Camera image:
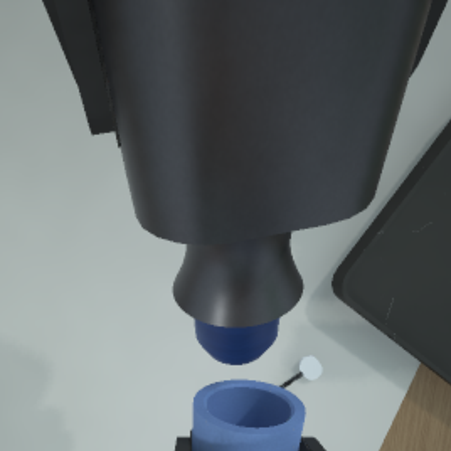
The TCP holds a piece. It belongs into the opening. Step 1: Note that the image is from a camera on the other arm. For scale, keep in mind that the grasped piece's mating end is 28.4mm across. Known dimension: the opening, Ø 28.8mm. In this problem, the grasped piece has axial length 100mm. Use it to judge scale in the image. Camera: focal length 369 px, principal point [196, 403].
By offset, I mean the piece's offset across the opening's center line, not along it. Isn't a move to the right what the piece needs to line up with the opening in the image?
Yes

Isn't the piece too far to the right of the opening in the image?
No

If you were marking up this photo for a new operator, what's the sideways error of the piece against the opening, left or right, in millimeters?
Left, 6.5 mm

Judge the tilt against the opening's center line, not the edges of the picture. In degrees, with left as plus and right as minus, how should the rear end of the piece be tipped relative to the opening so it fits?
-3°

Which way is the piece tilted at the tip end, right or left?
Right

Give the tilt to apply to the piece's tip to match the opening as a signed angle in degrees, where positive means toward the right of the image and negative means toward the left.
-3°

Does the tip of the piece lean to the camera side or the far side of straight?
It leans to the far side, by 24°.

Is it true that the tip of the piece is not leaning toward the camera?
Yes

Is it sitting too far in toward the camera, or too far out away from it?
Too far out away from it

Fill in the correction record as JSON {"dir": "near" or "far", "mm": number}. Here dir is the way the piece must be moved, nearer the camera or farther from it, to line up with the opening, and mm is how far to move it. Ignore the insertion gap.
{"dir": "near", "mm": 16.0}

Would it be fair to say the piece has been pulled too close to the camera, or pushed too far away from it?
pushed
